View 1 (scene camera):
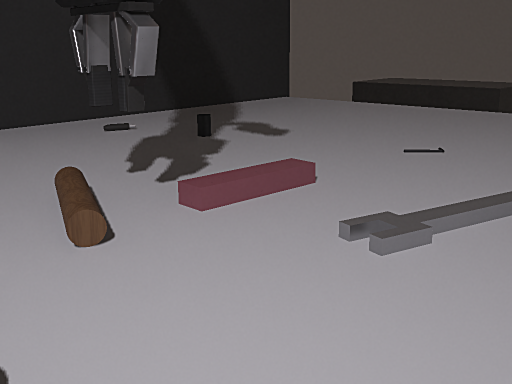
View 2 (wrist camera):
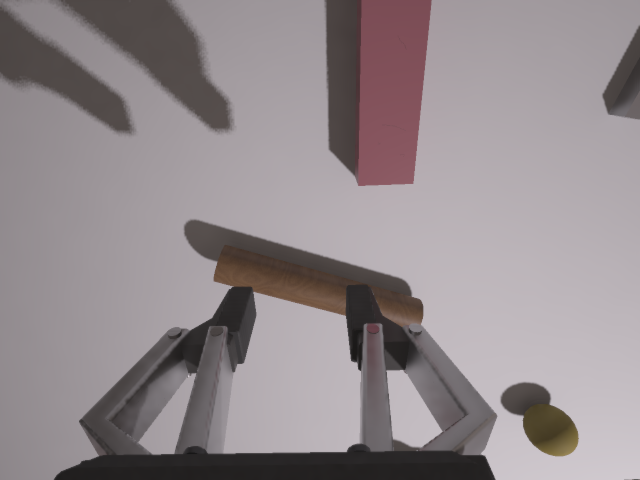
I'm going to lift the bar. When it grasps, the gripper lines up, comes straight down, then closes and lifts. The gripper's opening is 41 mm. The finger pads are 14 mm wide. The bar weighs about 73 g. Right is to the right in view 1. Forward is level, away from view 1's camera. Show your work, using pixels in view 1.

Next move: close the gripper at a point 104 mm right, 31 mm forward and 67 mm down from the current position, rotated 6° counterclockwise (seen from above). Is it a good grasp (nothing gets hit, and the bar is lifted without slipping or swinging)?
Open fingertips: (232, 175) and (266, 182)
Their height above the table: 12 mm
Way in: clear.
The fingers overlap it by 7 mm from their tips.
Width at the pads: 31 mm
Once gripped, the pads press on it about 5° from head-on.
Weight: about 73 g
Center of mass: (251, 182), 2 mm horizontally from the middle of where it's gripped
The pads can hold that.
Answer: Yes.
